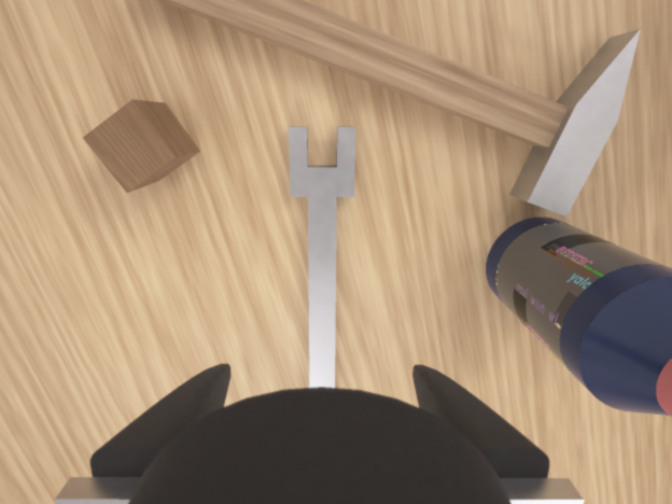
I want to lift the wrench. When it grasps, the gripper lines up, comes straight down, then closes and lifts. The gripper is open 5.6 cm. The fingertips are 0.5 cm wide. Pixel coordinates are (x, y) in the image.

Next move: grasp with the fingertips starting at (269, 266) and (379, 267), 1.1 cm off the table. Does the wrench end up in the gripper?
No.
